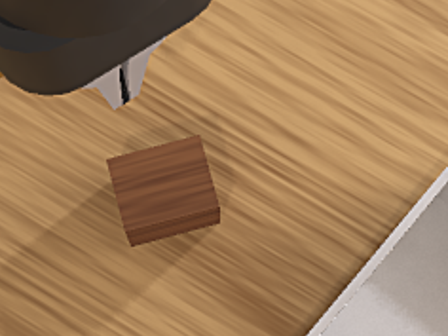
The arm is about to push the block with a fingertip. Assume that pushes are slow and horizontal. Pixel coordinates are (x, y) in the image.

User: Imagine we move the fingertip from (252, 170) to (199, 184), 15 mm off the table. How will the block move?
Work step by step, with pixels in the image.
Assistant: In the image, it goes mostly left.
The center of mass is at (164, 192).
The push's line passes through the center of mass.
Pushing left, through the center of mass, slides it with almost no turn.
Answer: It slides along with almost no turn.
